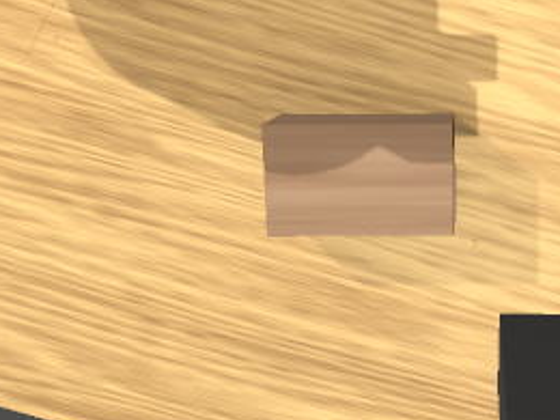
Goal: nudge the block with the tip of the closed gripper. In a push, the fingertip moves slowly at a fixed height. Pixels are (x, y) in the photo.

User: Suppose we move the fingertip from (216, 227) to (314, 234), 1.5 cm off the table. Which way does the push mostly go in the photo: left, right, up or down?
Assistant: right

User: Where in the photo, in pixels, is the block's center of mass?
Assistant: (363, 172)

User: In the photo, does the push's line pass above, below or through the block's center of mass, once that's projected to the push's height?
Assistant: Below it

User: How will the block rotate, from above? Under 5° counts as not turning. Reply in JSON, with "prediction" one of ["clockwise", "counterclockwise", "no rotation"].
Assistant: {"prediction": "counterclockwise"}
